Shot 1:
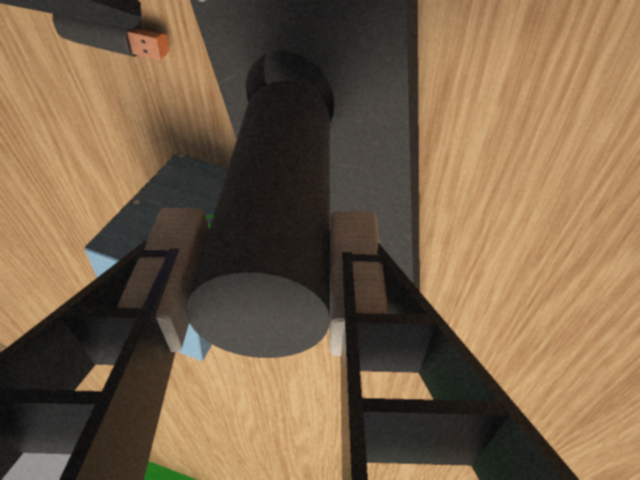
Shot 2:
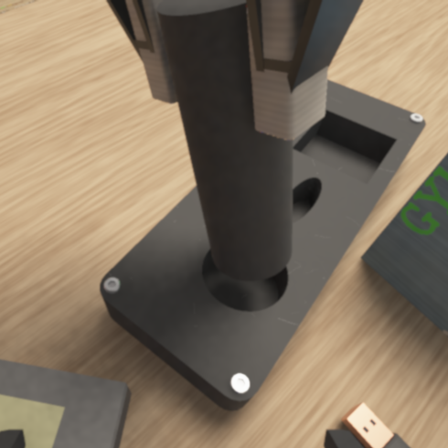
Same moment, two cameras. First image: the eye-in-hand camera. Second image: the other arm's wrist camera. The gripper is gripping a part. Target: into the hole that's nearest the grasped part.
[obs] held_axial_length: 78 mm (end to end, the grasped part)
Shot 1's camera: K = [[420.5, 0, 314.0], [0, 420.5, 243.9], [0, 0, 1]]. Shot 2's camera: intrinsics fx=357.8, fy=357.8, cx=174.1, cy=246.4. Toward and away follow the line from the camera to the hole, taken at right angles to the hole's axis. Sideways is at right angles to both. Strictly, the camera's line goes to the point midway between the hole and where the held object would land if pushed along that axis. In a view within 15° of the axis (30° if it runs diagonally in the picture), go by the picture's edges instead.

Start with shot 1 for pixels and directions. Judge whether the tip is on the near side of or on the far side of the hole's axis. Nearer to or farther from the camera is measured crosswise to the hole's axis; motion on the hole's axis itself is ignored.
Far side
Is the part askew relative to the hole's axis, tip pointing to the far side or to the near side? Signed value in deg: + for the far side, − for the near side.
+12
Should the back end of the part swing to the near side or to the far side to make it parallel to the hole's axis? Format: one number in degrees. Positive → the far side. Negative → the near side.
+12
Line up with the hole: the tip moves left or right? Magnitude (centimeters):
0.40 cm left
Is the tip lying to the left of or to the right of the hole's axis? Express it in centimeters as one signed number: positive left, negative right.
-0.40
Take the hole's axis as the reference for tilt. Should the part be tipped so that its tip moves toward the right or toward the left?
Its tip should move toward the right.
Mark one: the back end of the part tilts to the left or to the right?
right
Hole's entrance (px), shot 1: [289, 99]
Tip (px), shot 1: [287, 122]
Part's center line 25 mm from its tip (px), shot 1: [281, 165]
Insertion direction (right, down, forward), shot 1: [0.31, -0.69, 0.65]
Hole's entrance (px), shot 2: [244, 271]
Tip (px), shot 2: [251, 250]
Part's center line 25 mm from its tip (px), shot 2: [245, 195]
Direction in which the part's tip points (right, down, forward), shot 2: [0.22, 0.68, 0.70]
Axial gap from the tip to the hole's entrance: 0.80 cm
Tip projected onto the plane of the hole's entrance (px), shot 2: [247, 261]
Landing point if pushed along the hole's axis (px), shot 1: [295, 110]
